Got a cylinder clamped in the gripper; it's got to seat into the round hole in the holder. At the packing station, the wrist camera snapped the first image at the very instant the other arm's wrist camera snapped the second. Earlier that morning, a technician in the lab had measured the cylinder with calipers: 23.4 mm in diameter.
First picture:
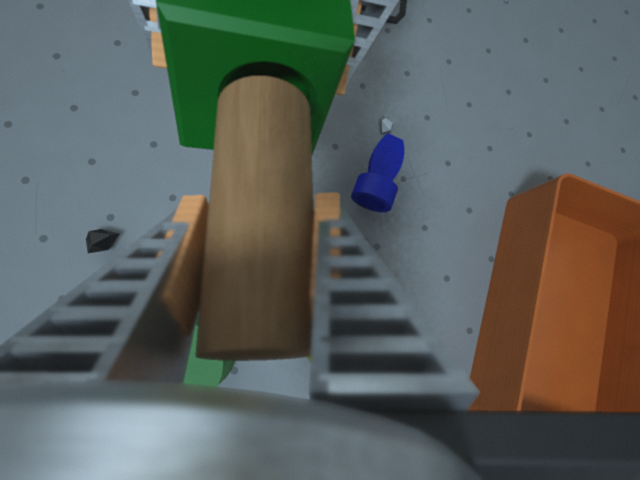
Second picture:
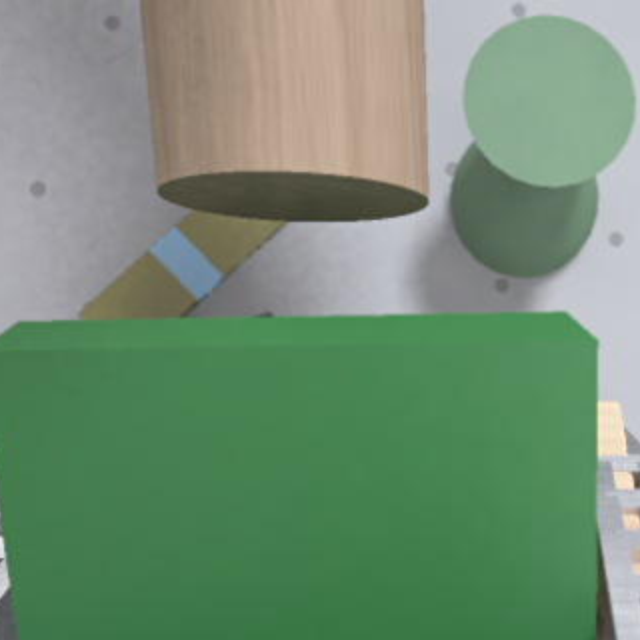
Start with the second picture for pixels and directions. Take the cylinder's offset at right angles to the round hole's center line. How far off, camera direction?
8 mm too close to the camera.
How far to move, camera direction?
8 mm away from the camera.
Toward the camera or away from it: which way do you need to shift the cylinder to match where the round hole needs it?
Away
